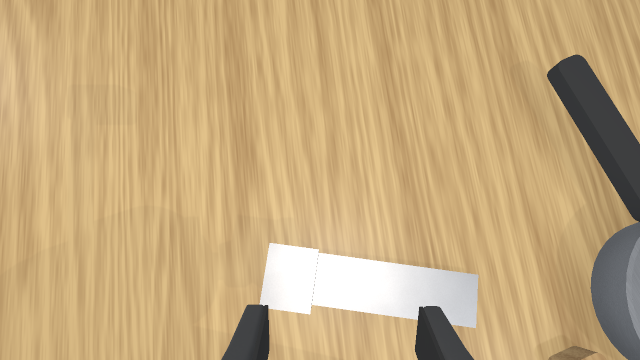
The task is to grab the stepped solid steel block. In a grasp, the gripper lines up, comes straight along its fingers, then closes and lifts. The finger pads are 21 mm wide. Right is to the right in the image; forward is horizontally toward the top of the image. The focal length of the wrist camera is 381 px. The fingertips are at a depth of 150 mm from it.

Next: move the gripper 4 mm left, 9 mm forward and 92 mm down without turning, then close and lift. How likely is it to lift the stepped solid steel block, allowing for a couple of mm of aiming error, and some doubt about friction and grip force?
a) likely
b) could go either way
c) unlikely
c

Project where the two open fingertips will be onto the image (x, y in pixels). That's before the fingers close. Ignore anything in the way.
[281, 288] and [372, 289]

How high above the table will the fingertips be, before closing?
38 mm

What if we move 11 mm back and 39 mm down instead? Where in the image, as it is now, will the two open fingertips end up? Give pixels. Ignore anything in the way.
[278, 337] and [397, 339]

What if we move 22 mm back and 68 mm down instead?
[283, 350] and [388, 351]

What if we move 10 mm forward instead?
[269, 299] and [415, 301]

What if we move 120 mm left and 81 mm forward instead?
[1, 130] and [133, 131]

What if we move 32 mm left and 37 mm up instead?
[145, 346] and [339, 348]
